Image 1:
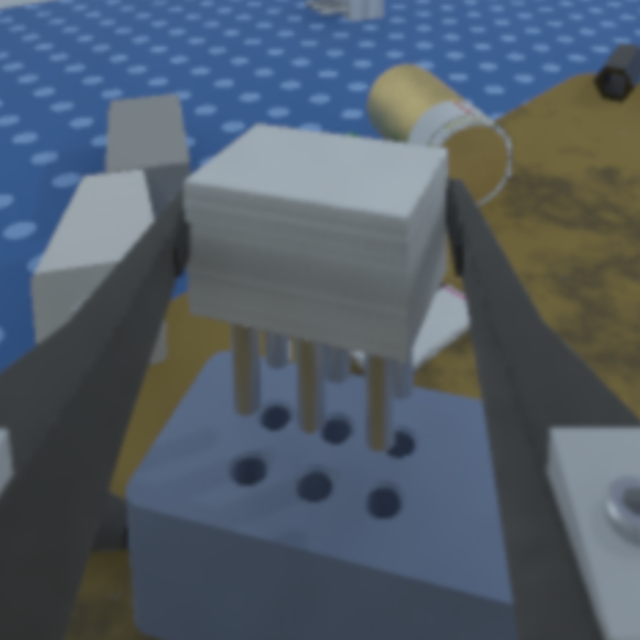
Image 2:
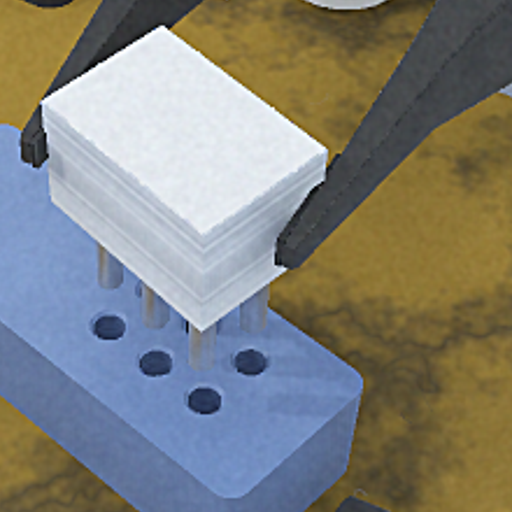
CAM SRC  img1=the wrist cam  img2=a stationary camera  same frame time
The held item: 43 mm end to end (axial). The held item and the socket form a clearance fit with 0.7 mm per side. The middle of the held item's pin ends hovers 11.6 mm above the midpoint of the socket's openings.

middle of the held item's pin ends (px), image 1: (325, 397)
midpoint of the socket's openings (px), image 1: (325, 454)
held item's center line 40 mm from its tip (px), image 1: (321, 182)
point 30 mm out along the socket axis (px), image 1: (324, 303)
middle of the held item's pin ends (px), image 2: (180, 300)
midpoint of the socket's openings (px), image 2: (179, 342)
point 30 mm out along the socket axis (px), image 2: (182, 228)
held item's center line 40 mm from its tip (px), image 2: (181, 138)
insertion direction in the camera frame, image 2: [0.03, 0.58, 0.81]
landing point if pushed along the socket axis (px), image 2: (179, 342)
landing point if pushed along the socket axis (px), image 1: (325, 454)
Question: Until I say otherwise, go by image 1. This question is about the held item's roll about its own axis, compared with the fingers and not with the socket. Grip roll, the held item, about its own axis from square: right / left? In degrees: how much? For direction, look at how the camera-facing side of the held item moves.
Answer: left, 19 degrees
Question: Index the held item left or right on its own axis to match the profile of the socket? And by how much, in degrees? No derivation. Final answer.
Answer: right, 4 degrees
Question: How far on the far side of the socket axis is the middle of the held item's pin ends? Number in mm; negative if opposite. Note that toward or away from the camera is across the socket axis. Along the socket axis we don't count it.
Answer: 0
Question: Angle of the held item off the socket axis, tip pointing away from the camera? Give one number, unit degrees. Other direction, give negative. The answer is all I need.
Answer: -2
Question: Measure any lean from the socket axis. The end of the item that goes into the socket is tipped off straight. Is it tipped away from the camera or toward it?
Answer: toward
